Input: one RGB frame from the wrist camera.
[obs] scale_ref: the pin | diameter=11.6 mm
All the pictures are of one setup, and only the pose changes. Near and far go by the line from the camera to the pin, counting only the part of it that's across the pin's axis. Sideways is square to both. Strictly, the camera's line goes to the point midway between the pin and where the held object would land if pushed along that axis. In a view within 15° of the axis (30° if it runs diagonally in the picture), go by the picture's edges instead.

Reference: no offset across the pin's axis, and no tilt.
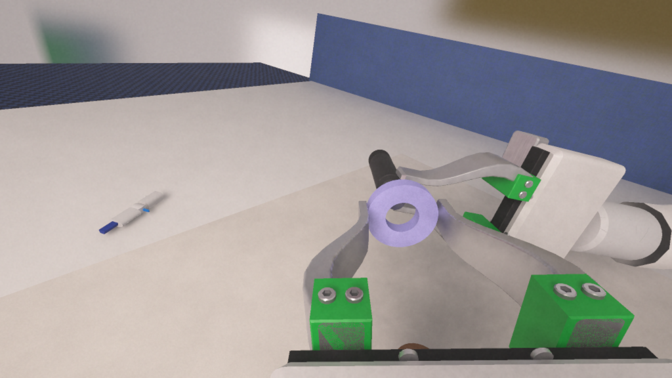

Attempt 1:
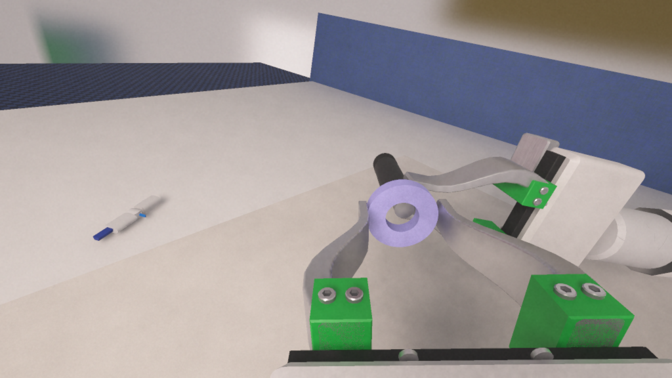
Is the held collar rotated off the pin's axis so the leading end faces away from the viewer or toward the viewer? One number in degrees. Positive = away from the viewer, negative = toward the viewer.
0
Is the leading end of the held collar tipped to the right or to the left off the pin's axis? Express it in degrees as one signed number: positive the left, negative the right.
0
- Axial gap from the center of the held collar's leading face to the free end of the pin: 1.0 mm

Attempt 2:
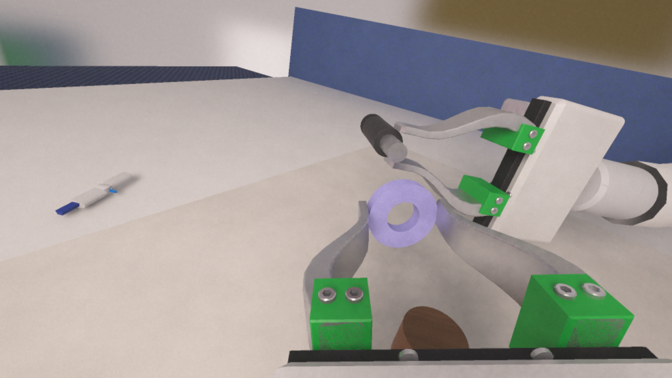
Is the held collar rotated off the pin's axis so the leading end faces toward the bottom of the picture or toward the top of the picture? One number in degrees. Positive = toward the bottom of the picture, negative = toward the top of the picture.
1
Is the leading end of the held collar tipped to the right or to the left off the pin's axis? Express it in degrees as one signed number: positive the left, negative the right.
4
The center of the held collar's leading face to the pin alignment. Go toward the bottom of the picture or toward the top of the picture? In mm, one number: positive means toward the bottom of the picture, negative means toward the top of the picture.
-32.8
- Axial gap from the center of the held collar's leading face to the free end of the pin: 8.8 mm

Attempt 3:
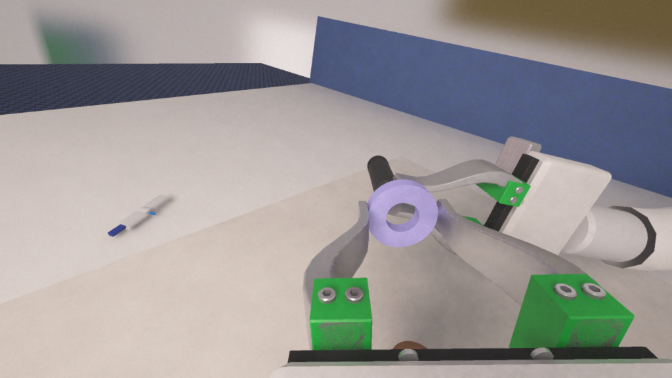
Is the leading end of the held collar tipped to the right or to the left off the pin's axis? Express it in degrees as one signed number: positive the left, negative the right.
3
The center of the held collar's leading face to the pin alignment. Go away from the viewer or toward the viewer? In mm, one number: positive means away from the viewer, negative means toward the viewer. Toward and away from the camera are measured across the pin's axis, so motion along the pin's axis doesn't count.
7.2
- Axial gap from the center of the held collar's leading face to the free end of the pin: 19.0 mm

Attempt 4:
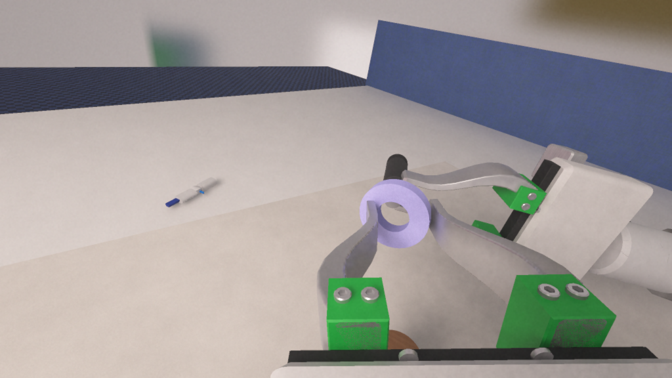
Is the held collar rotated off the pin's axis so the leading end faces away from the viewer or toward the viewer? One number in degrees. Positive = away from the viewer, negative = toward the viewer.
1
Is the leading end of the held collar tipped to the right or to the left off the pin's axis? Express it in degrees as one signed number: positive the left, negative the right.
-13
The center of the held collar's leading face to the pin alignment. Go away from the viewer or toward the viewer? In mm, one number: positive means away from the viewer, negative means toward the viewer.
7.2
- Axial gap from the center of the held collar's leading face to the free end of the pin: 28.7 mm

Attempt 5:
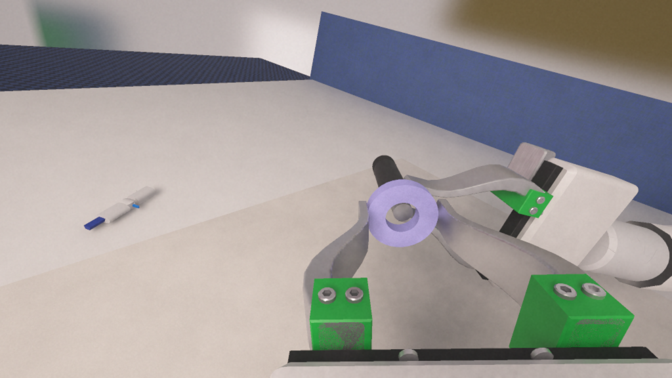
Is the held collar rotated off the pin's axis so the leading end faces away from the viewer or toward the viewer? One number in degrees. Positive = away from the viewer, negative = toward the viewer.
0
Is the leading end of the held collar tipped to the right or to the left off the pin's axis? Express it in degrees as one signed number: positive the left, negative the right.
0
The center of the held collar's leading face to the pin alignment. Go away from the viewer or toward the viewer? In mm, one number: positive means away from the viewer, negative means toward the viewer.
2.6
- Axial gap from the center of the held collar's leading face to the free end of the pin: 0.6 mm
